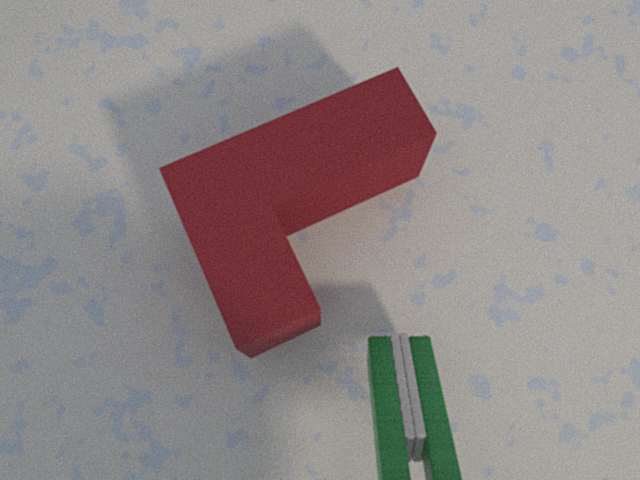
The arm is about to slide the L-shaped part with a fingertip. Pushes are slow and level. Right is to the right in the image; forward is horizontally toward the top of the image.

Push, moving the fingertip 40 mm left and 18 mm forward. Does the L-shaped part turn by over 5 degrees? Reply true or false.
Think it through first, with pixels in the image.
The push goes from (397, 345) to (256, 281).
In the image, it goes mostly left.
The center of mass is at (289, 204). Projected to the push's height, it's at (290, 210).
The push's line passes below the center of mass.
Pushing left, below the center of mass, turns it clockwise.
Answer: true
